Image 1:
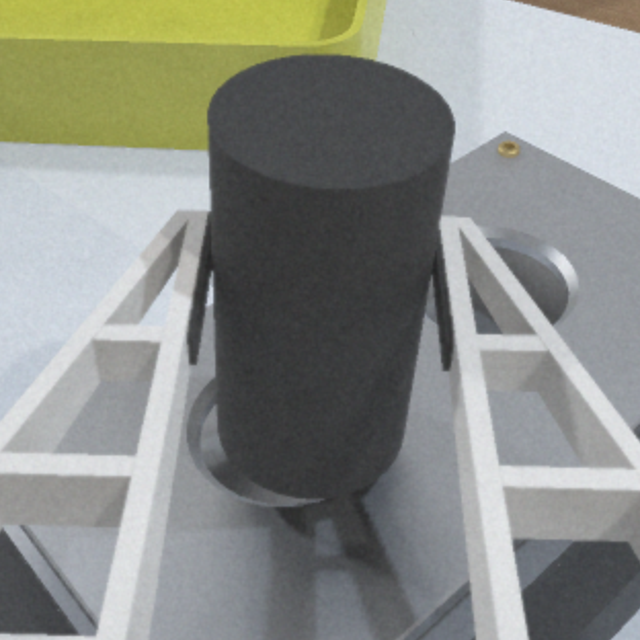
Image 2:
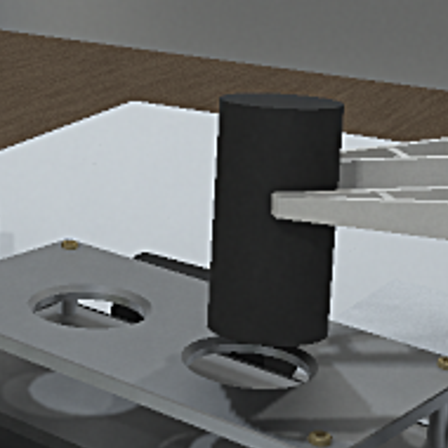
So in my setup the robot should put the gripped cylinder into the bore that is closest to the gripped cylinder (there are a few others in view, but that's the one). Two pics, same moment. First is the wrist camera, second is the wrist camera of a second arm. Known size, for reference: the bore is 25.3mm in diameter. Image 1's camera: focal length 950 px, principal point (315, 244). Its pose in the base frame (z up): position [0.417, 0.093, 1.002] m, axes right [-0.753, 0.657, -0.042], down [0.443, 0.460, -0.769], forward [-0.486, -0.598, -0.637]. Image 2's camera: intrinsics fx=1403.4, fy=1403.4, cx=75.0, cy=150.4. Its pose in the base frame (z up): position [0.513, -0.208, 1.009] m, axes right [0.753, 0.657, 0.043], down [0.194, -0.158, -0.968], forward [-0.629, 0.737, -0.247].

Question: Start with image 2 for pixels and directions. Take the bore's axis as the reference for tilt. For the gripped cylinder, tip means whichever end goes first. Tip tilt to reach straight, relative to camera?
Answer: 5° away from the camera.
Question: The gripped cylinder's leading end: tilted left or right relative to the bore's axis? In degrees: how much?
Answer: 1 degree right
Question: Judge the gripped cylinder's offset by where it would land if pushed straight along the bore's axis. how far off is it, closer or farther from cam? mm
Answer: farther, 4.8 mm
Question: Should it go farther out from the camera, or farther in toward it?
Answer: Farther in toward the camera, 4.8 mm.
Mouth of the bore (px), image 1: (286, 421)
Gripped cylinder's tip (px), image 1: (311, 419)
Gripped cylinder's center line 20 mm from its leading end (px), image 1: (318, 312)
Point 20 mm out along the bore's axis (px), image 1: (276, 319)
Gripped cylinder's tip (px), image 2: (267, 328)
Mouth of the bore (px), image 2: (249, 360)
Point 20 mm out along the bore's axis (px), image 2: (256, 268)
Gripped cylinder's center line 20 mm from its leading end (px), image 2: (273, 234)
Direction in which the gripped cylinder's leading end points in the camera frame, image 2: [-0.04, 0.99, 0.16]
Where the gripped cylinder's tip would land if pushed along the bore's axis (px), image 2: (265, 353)
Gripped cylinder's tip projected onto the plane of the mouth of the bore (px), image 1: (312, 445)
